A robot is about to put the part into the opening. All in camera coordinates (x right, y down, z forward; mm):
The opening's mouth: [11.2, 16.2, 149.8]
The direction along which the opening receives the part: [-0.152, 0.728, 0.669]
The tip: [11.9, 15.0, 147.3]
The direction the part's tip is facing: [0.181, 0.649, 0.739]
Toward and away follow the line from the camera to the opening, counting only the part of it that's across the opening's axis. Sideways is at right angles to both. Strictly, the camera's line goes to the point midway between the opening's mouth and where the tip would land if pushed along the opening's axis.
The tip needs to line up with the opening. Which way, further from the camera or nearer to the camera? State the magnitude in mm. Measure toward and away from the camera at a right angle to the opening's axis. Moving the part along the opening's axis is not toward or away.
1 mm further

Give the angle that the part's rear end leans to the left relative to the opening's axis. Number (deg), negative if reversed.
17

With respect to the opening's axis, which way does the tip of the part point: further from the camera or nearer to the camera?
further

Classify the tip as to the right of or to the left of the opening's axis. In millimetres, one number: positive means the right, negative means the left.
0
